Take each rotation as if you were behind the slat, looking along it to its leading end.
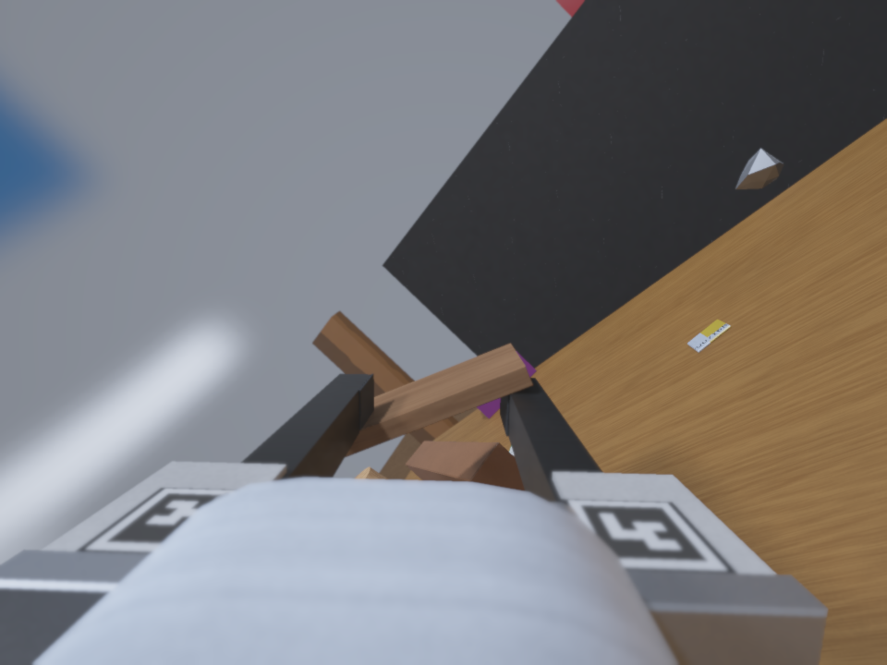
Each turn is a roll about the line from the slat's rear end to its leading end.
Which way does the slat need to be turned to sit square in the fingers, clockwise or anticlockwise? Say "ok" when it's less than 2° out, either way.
clockwise
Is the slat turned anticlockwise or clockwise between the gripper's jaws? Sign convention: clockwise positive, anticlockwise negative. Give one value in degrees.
-23.4
